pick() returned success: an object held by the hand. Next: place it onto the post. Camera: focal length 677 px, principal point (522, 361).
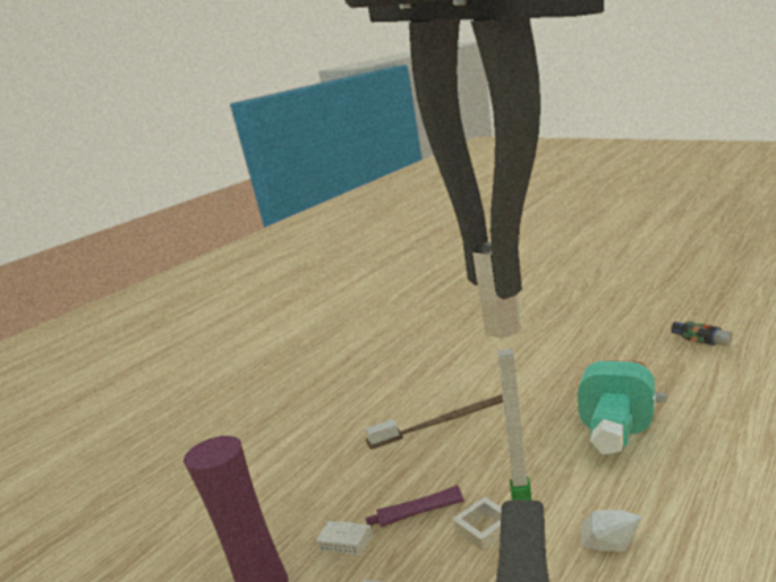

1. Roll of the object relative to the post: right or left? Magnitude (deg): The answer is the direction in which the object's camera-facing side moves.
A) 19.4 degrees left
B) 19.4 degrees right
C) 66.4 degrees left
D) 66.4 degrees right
B
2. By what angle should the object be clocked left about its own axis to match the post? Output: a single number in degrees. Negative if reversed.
+19.4
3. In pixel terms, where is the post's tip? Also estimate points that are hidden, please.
(505, 352)
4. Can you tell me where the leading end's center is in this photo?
(503, 329)
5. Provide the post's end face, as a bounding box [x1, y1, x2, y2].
[498, 348, 512, 355]
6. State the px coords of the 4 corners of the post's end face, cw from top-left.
(498, 349), (511, 348), (512, 354), (499, 355)
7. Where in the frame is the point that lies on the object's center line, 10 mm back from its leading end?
(500, 307)
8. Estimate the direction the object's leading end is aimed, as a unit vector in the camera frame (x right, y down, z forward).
[0.11, 0.87, 0.49]
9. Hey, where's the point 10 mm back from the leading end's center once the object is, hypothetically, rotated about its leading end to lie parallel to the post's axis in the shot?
(500, 306)
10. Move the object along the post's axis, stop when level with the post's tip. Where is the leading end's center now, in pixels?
(505, 353)
